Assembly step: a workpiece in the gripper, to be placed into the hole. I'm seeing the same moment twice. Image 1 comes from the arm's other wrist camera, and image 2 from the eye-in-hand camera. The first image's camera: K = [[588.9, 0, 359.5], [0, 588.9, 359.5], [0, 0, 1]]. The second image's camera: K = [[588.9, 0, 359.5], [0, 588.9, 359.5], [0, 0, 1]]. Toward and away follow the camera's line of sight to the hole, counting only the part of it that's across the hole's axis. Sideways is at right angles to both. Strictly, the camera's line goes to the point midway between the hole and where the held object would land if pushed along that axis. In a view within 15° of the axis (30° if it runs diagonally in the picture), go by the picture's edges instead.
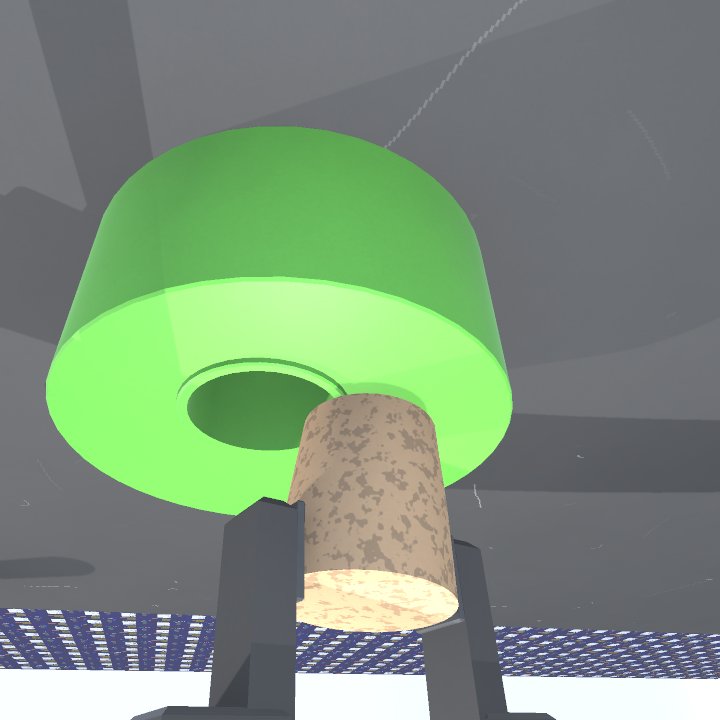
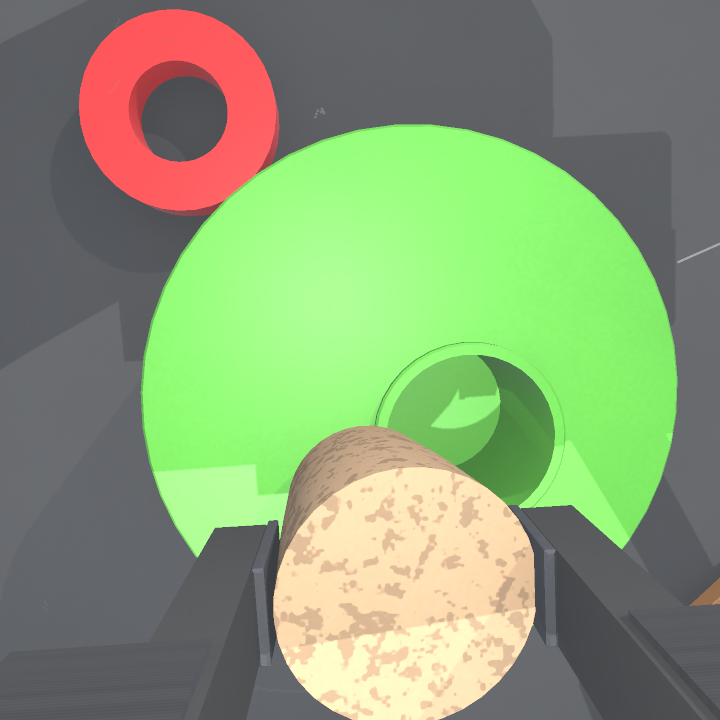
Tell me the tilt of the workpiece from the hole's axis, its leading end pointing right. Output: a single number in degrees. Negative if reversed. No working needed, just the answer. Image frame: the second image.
-4.7

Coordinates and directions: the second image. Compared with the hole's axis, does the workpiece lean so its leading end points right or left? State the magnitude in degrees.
Left, 4.7 degrees

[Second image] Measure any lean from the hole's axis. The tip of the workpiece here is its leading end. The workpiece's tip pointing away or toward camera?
toward

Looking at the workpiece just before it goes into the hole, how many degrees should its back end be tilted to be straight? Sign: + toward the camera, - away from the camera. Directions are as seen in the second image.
+2.5°

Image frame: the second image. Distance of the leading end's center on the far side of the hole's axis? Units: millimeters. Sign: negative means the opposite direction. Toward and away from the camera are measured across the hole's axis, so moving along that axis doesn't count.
+0.3
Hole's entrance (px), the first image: [264, 414]
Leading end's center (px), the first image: [369, 432]
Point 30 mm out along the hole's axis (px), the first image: [252, 569]
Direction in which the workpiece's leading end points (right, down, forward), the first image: [0.04, -0.77, 0.64]
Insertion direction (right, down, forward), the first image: [-0.03, -0.80, 0.60]
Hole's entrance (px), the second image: [471, 439]
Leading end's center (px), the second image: [365, 501]
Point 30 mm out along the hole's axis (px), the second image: [528, 495]
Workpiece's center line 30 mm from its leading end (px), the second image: [403, 585]
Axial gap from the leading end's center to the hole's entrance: 2.3 mm
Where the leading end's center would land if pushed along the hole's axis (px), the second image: [364, 497]
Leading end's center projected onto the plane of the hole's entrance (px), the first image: [369, 422]
